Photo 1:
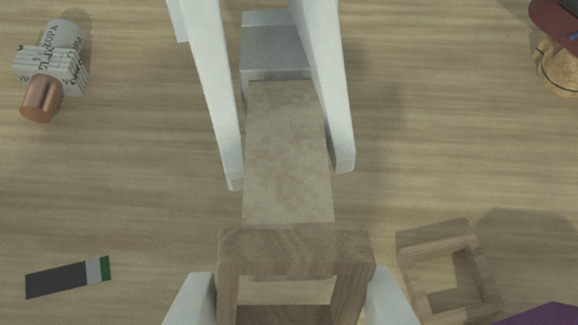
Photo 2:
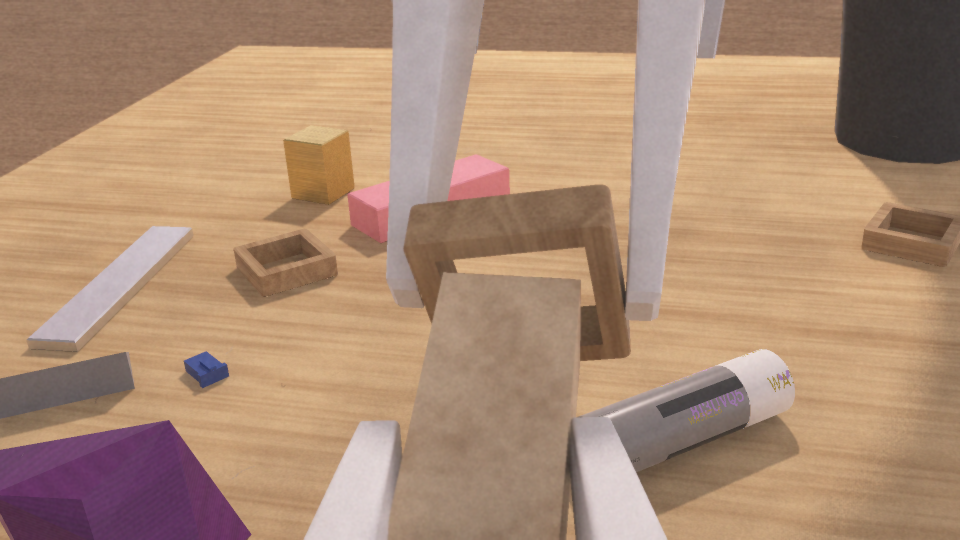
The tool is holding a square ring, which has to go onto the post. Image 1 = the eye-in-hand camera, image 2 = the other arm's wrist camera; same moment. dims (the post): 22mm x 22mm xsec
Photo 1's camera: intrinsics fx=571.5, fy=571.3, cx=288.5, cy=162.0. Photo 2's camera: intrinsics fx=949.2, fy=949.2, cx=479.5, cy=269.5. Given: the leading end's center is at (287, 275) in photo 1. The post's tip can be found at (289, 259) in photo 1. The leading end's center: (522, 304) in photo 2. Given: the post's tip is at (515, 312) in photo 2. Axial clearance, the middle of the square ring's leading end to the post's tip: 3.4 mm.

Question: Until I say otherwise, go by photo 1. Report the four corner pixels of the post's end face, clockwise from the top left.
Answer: (250, 236), (326, 234), (325, 279), (255, 282)

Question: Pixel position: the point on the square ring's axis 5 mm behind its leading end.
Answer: (289, 292)

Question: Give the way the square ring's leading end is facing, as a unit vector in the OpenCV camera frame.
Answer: [-0.08, -0.67, 0.74]

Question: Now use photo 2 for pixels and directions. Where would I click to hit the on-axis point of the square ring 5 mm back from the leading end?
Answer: (523, 283)

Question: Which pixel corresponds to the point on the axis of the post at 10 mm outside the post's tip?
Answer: (521, 269)

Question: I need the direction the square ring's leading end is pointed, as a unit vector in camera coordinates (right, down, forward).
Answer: [-0.07, 0.73, -0.68]

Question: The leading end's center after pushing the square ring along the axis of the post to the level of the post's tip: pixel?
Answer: (520, 319)

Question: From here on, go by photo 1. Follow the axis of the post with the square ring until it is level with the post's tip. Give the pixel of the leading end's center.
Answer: (287, 263)

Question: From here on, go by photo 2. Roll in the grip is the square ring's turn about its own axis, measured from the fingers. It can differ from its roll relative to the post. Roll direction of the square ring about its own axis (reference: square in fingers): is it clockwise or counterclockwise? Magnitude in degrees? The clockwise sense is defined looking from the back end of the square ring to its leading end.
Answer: clockwise, 8°

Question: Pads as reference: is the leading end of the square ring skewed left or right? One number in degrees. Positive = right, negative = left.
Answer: 3

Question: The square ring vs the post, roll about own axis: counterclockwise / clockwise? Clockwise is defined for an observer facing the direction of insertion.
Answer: clockwise

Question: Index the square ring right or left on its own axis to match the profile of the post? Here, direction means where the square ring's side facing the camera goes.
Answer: right

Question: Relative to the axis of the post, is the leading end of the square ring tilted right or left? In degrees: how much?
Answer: right, 3°

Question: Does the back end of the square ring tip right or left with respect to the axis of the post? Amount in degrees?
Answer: left, 3°
